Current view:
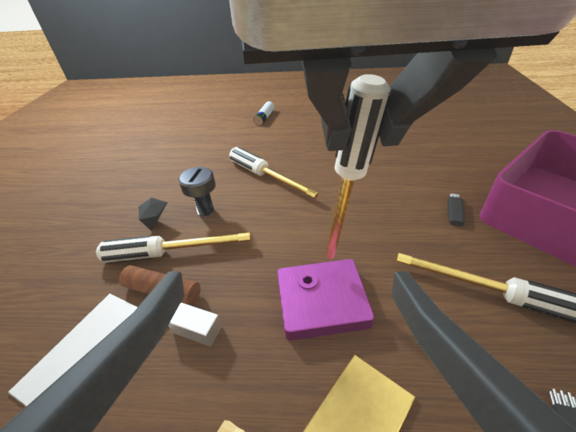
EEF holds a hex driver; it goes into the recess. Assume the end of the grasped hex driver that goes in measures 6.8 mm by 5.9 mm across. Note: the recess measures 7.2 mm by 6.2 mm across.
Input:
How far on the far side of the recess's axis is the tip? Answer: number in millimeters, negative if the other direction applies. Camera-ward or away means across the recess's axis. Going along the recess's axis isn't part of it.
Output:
12.8
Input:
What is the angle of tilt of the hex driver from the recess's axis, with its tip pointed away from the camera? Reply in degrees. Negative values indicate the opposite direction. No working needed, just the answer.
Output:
3
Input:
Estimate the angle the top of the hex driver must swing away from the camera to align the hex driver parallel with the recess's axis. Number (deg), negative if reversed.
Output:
3
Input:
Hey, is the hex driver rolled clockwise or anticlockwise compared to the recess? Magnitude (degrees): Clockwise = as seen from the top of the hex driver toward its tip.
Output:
Hard to tell from this view: probably between 18° clockwise and 13° anticlockwise. A closer look or another angle would help.
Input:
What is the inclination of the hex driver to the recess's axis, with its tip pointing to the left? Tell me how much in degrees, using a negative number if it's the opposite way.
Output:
7
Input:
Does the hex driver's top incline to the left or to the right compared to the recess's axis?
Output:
Right
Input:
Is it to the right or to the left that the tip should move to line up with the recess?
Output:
Left
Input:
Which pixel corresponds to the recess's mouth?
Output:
x=307, y=279
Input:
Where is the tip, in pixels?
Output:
x=329, y=255
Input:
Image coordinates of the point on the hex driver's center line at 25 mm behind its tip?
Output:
x=335, y=231
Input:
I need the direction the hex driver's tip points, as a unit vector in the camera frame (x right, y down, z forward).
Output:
[-0.06, 0.71, 0.70]
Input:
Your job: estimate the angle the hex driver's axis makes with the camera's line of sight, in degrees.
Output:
40
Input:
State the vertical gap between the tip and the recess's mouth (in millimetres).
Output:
11.5
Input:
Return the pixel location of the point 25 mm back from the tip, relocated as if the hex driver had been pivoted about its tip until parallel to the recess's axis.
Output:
x=330, y=230
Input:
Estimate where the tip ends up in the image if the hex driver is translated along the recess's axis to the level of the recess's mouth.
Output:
x=329, y=266
